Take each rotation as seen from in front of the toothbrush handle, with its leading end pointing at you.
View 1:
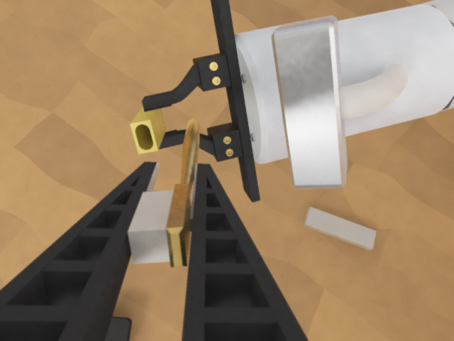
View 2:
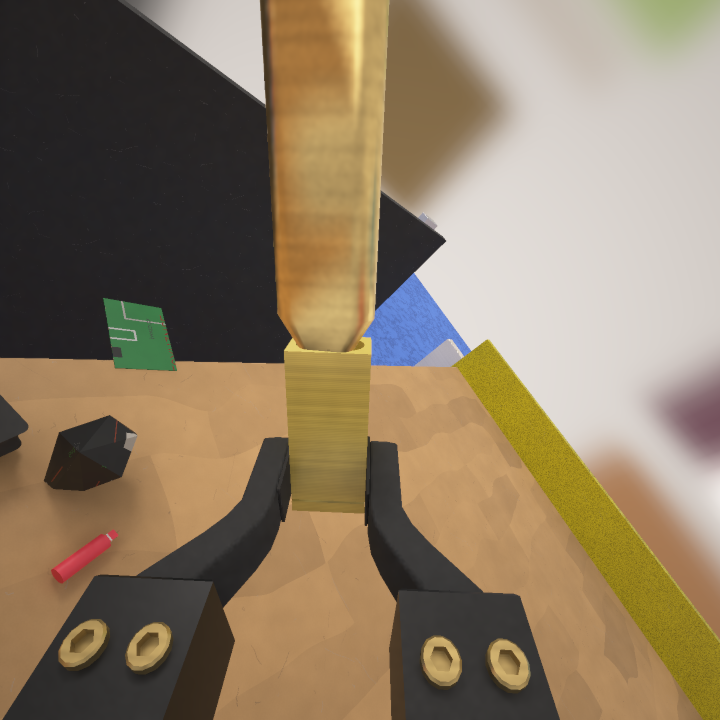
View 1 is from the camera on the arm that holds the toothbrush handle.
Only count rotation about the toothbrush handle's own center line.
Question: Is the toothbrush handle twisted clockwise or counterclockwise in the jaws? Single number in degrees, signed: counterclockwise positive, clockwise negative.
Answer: -6
